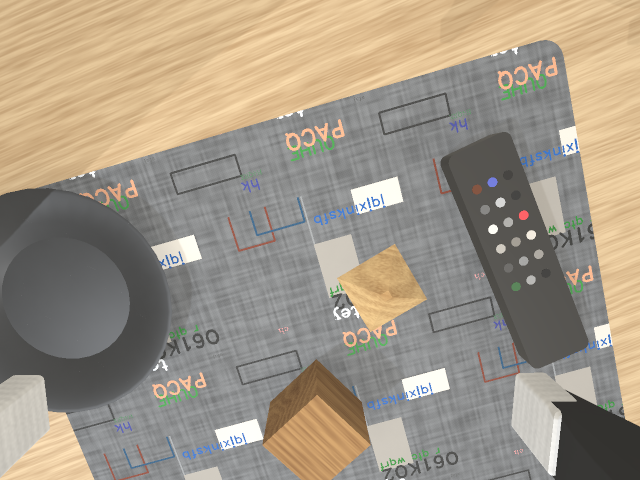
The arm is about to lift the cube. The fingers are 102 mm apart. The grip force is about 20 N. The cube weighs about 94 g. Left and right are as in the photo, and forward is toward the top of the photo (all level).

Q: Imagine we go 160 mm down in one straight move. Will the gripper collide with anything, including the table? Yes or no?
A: No
